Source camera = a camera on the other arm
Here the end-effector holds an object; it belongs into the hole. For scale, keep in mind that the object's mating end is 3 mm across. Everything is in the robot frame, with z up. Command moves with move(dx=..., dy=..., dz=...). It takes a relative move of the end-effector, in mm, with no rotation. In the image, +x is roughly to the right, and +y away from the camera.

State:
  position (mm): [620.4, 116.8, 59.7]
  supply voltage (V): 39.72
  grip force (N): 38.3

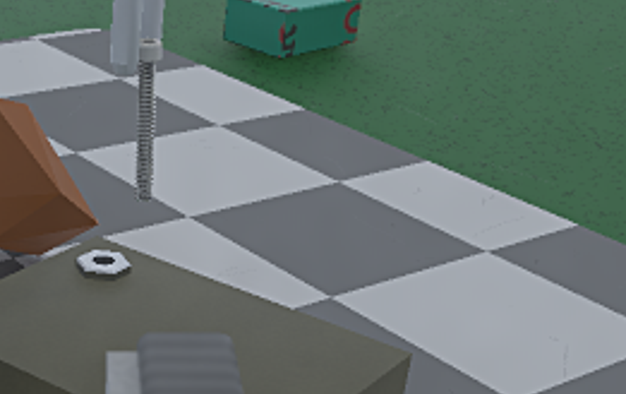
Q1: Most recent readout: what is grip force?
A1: 38.3 N

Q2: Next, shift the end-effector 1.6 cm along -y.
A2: move(dx=0.0, dy=-16.0, dz=0.0)

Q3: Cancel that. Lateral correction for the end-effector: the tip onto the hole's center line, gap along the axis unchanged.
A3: move(dx=-6.3, dy=4.2, dz=0.0)
